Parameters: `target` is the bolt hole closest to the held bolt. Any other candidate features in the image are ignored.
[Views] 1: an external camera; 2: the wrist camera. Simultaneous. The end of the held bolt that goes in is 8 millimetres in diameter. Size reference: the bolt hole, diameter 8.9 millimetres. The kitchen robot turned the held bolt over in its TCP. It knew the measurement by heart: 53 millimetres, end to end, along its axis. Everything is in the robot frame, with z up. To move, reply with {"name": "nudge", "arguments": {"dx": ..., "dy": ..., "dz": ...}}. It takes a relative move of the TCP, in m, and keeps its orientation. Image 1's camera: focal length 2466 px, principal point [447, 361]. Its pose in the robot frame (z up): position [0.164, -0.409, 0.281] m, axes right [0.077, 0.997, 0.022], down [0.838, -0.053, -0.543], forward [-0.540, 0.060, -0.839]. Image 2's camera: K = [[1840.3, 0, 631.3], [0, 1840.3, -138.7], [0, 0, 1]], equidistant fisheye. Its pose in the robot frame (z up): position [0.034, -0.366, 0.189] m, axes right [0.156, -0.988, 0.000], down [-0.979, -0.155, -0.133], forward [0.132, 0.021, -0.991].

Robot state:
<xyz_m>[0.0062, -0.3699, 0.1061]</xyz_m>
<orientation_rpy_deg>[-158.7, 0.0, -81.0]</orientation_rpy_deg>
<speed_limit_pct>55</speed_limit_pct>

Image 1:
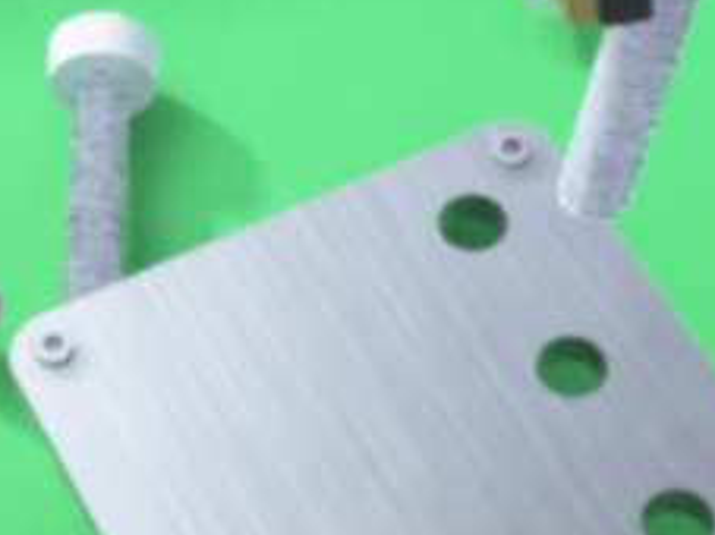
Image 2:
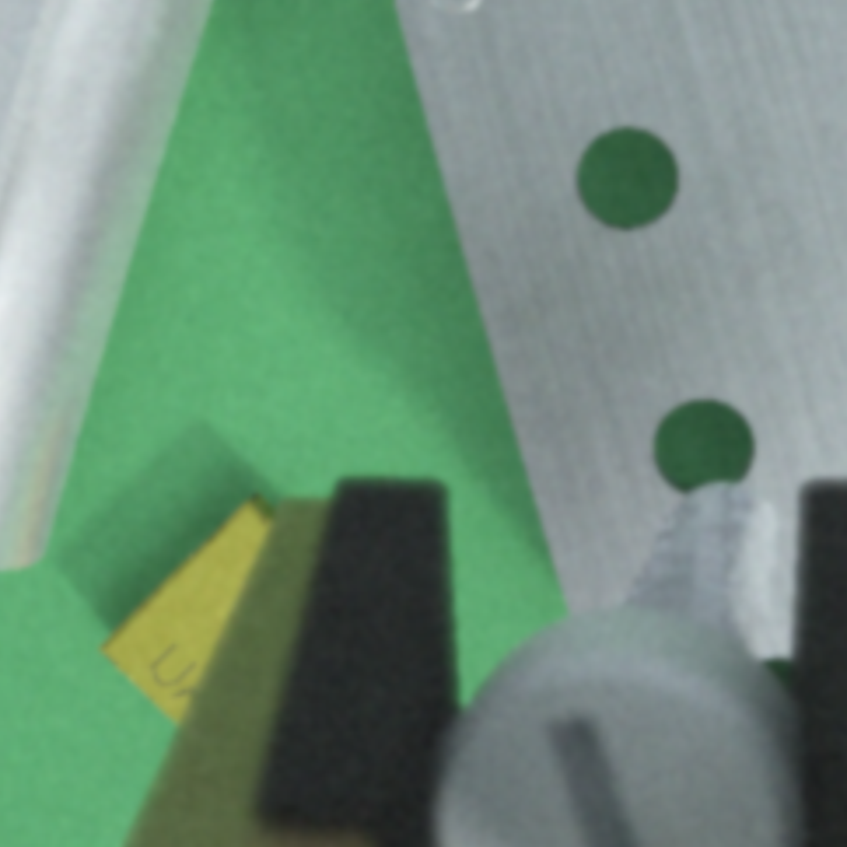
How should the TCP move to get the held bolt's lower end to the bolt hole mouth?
{"name": "nudge", "arguments": {"dx": -0.0003, "dy": -0.0001, "dz": -0.0347}}
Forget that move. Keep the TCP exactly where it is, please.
{"name": "nudge", "arguments": {"dx": 0.0000, "dy": 0.0000, "dz": 0.0000}}
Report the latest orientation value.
[-158.7, 0.0, -81.0]
